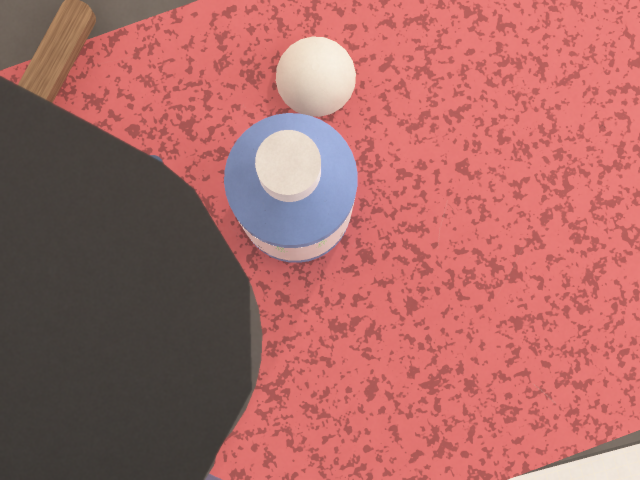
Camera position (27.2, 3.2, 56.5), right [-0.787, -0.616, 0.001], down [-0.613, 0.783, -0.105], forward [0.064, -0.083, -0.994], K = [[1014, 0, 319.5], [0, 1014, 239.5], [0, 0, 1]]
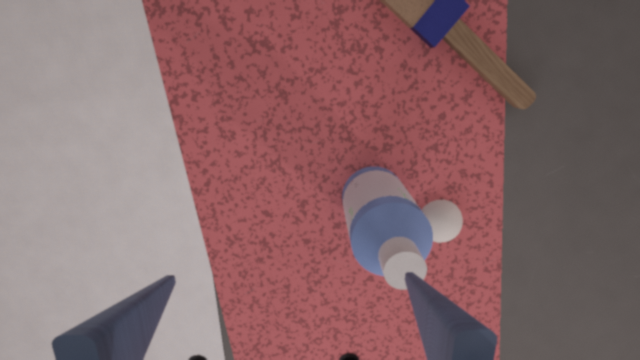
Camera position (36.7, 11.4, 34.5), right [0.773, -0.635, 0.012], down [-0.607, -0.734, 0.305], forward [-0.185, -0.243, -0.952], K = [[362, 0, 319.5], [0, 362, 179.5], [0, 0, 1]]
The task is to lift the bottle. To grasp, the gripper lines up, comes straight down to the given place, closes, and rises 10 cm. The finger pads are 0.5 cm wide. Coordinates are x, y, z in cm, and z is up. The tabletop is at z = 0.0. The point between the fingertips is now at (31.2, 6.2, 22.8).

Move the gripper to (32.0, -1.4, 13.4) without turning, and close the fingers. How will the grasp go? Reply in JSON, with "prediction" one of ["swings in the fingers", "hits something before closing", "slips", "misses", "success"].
{"prediction": "success"}
